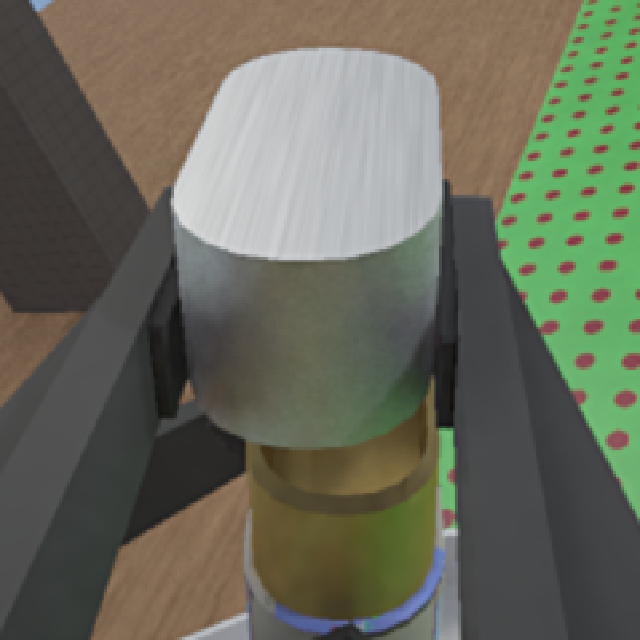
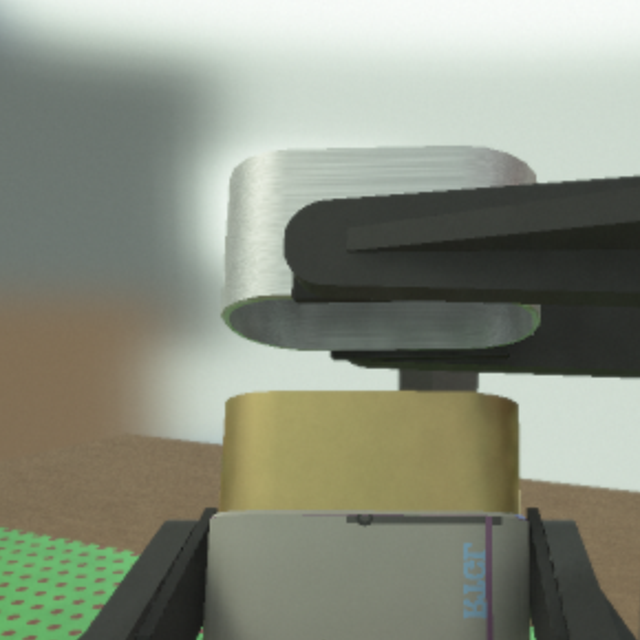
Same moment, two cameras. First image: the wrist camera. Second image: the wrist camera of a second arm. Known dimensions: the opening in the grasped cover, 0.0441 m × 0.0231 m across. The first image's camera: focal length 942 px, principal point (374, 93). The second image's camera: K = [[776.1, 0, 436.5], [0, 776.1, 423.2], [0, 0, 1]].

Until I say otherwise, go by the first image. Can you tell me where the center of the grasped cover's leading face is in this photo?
(323, 296)
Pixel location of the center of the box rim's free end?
(346, 370)
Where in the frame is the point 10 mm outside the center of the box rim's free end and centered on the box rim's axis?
(346, 303)
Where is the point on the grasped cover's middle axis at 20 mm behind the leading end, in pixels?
(320, 142)
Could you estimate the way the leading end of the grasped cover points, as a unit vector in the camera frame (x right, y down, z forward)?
[-0.01, 0.91, 0.42]
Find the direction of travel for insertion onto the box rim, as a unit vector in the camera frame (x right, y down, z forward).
[-0.01, 0.91, 0.42]
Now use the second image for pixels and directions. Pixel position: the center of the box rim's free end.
(373, 408)
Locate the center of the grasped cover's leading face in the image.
(381, 326)
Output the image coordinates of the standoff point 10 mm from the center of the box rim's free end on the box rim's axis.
(375, 343)
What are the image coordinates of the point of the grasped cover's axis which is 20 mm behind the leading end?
(384, 200)
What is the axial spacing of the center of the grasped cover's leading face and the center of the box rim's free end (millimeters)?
12 mm
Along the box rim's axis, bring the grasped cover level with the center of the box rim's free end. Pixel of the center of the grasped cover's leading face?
(380, 404)
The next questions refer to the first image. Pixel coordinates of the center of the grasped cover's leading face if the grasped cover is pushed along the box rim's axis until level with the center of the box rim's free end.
(324, 376)
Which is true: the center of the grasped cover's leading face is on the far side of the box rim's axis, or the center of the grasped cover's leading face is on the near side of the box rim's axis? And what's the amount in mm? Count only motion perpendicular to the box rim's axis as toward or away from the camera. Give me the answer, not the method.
Near side, 1 mm
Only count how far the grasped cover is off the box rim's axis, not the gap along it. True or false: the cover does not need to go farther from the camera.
False
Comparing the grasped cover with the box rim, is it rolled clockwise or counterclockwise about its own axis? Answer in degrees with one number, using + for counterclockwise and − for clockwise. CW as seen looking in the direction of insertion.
-2
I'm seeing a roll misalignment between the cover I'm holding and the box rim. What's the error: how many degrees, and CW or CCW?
2° CW
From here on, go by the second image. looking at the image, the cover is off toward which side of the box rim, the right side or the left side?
the right side
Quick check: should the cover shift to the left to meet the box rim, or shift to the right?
It should shift to the left.
